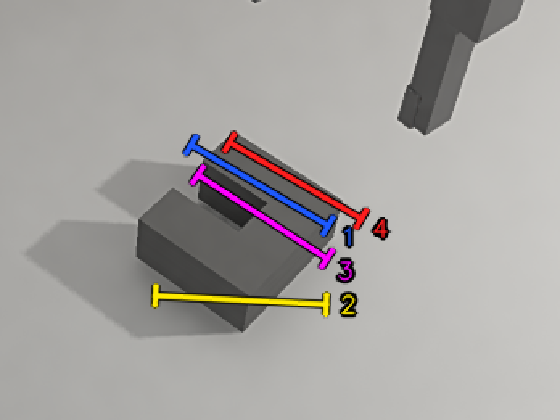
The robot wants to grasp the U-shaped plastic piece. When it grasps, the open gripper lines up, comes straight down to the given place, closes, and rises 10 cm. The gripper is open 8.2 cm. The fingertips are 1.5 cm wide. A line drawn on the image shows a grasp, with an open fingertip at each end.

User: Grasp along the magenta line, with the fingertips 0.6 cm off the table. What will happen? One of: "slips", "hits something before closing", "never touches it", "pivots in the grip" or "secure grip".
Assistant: secure grip
